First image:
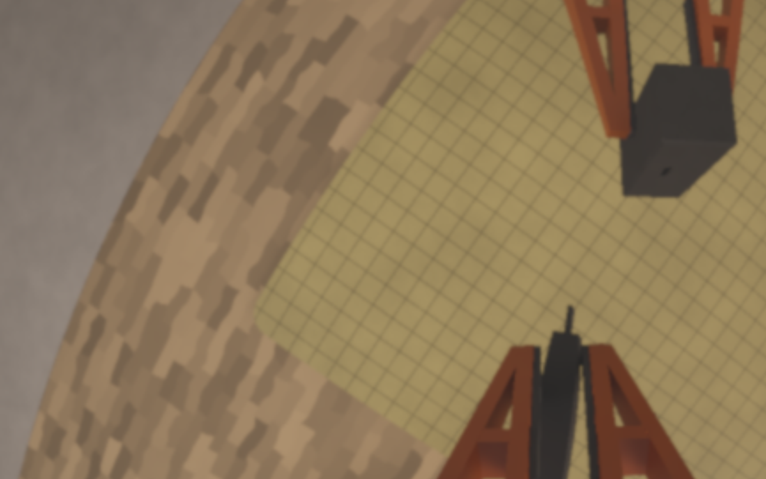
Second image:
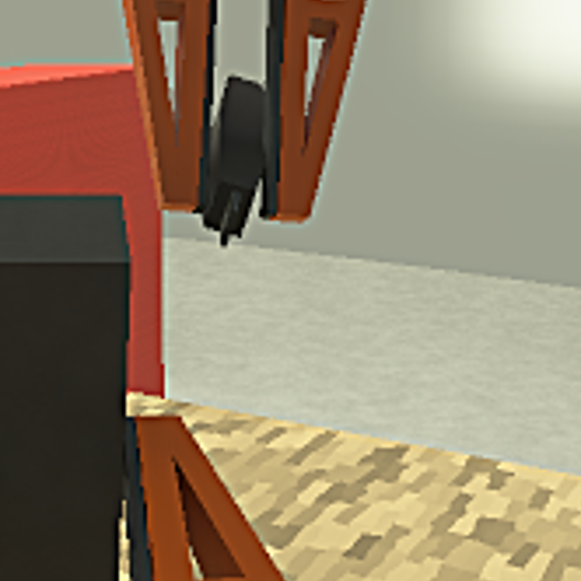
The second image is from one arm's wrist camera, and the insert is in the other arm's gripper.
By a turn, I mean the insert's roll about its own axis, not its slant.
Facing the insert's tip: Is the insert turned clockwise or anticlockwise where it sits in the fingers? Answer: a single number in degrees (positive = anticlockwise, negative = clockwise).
-7
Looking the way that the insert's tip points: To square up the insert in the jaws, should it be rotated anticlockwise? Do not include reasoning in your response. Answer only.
No
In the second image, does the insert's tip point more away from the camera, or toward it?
Toward
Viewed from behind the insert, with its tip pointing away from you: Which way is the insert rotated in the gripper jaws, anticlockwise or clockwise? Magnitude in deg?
Anticlockwise, 7°
